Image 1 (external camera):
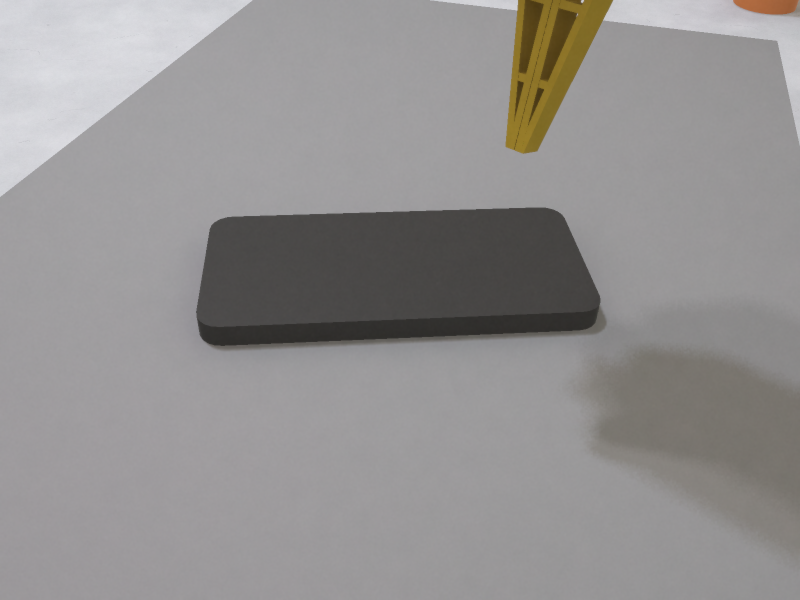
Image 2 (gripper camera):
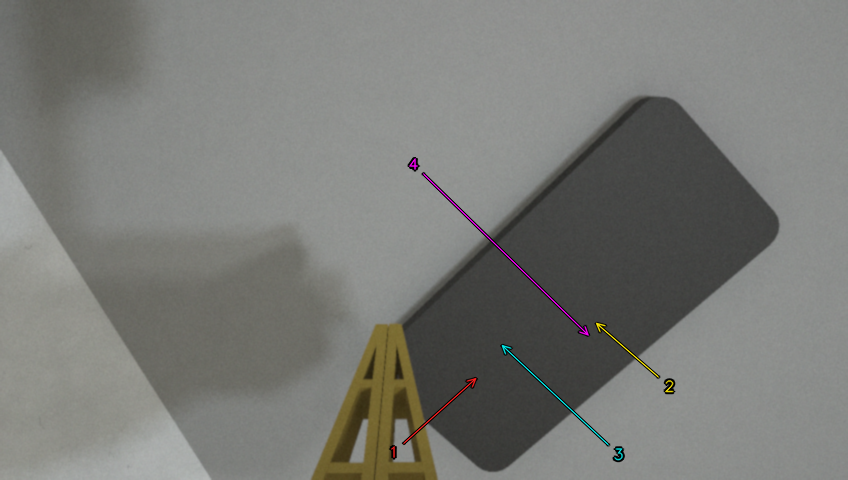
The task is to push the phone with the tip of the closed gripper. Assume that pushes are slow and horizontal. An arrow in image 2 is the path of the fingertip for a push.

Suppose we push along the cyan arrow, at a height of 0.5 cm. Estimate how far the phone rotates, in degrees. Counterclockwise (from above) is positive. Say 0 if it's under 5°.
-25
